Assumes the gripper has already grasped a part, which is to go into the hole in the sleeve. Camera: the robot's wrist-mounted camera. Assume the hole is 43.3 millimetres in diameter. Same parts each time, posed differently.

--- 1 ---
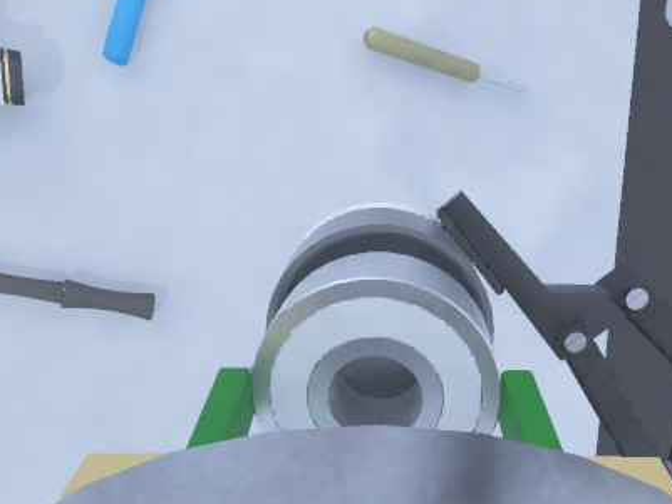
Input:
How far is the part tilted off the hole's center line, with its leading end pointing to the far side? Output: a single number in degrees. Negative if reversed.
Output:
0
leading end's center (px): (380, 361)
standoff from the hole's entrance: 11.8 mm

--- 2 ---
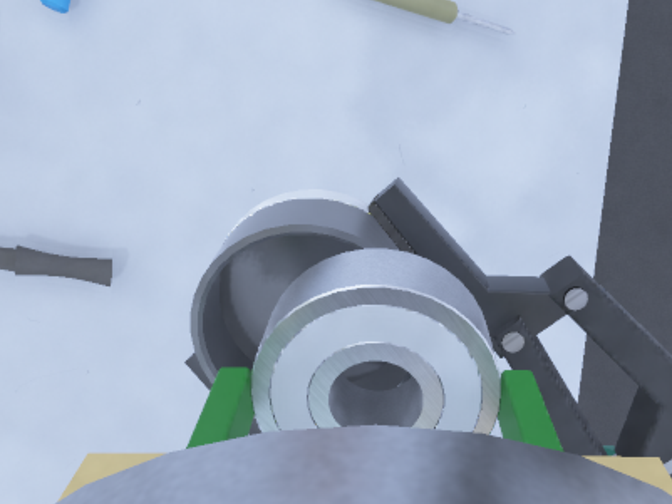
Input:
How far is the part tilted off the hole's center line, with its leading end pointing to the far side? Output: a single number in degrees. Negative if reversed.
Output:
0
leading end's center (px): (377, 355)
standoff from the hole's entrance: 8.0 mm

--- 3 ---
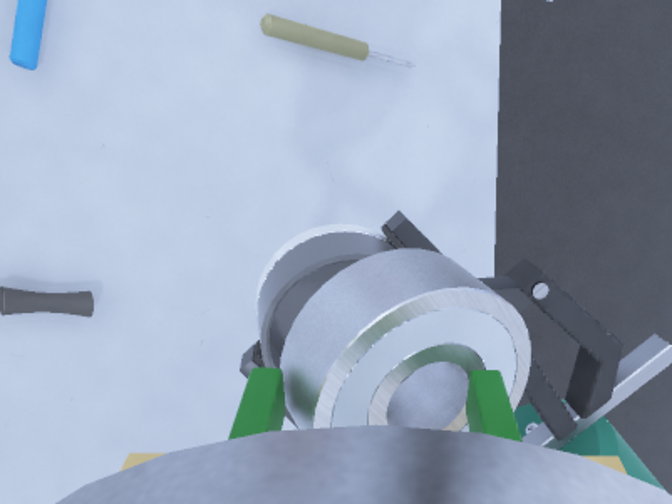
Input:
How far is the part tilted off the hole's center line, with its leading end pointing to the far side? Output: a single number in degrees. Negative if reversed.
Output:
-8
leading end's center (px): (388, 355)
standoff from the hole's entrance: 43.0 mm
